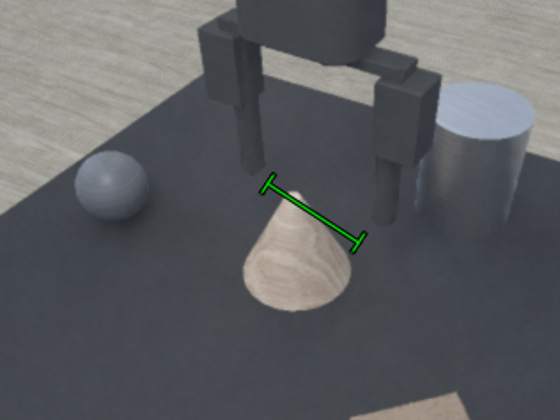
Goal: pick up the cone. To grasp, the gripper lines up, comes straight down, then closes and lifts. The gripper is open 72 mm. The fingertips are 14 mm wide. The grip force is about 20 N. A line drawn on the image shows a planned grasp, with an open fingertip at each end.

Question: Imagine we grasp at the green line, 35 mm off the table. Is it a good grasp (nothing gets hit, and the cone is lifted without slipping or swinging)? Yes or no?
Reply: No
